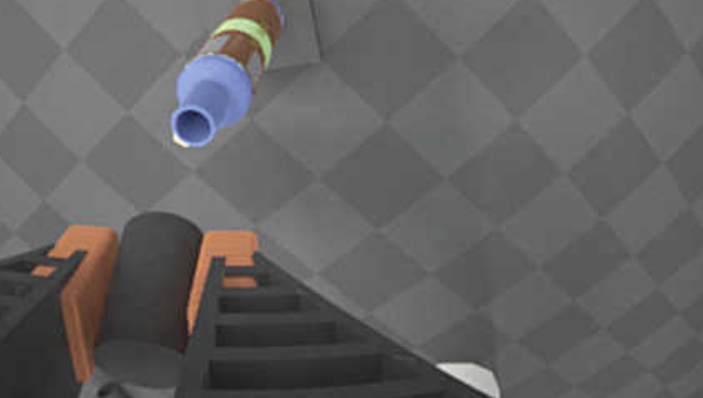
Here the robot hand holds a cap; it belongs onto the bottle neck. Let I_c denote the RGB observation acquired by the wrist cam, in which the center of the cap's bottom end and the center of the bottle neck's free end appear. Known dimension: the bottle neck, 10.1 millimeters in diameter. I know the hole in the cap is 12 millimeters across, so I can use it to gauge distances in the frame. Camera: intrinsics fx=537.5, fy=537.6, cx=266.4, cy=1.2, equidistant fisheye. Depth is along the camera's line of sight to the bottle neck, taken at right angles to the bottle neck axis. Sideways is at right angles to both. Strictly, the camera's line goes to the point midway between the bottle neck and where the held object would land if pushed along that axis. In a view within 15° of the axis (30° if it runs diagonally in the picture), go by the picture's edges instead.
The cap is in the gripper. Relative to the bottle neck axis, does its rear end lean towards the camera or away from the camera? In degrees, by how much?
away, 4°
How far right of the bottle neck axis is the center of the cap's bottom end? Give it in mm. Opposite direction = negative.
6.1
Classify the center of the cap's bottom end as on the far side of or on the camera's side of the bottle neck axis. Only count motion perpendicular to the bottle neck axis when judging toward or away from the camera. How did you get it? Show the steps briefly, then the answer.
Leading end at [164, 240], bottle neck at [192, 126]
Gap along the axis ≈ 23.8 mm
Pushed straight on, it lands at [195, 177]
Its miss has a component of 43.5 px away from the camera
Scale that way ≈ 3.67 px/mm
Offset = 43.5 / 3.67 = 11.9 mm
Answer: far side
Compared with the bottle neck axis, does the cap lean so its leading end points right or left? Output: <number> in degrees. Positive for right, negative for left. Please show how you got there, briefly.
Leading end at [164, 240]
20 mm back along its center line: [150, 324]
If it were straight, that would be at [128, 309]
The difference has a component of 26.3 px right
At about 6.07 px/mm, that's 26.3 / 6.07 = 4.3 mm
Its rear end leans asin(4.3 / 20) = 12° that way, so its leading end points left
Answer: -12
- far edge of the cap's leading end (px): [150, 262]
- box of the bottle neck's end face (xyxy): [171, 105, 215, 146]
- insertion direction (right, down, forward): [0.14, -0.23, 0.96]
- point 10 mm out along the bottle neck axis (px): [179, 147]
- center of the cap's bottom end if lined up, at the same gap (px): [158, 183]
